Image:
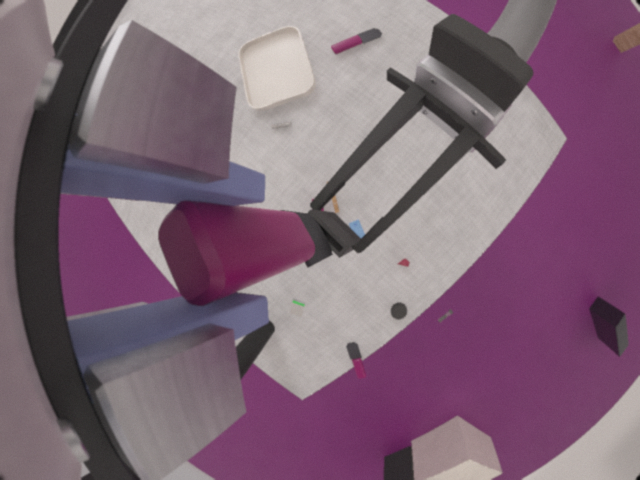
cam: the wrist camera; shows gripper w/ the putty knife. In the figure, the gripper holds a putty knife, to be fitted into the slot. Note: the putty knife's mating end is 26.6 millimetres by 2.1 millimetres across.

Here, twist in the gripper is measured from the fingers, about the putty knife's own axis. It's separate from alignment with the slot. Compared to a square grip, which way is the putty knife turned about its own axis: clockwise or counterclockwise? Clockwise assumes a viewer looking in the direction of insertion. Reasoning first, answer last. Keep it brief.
Across its tip, its midline runs from (317, 224) to (329, 244)
Square in the fingers, that would run from (322, 222) to (323, 246)
So it's rolled about 29° counterclockwise
Answer: counterclockwise
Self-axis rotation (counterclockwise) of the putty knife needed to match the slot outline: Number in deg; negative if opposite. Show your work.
Across its tip, its midline runs from (317, 224) to (329, 244)
Matched to the slot, that would run from (315, 226) to (331, 242)
So it's rolled about 16° clockwise
Answer: 16
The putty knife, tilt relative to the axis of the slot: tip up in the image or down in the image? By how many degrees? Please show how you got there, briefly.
Tip at (323, 234)
50 mm back along its center line: (290, 239)
If it were straight, that would be at (283, 240)
The difference has a component of 0.7 px up in the image
At about 2.51 px/mm, that's 0.7 / 2.51 = 0.3 mm
Its tail end leans asin(0.3 / 50) = 0° that way
Answer: 0°
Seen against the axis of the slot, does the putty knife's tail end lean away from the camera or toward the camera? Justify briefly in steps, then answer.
Tip at (323, 234)
50 mm back along its center line: (290, 239)
If it were straight, that would be at (283, 240)
The difference has a component of 7.0 px toward the camera
At about 2.22 px/mm, that's 7.0 / 2.22 = 3.2 mm
Its tail end leans asin(3.2 / 50) = 4° that way, so its tip points away from the camera
Answer: toward
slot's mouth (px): (324, 233)
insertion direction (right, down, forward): [0.33, -0.07, 0.94]
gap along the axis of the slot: 2.0 mm
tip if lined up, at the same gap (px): (323, 233)
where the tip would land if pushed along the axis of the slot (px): (324, 234)
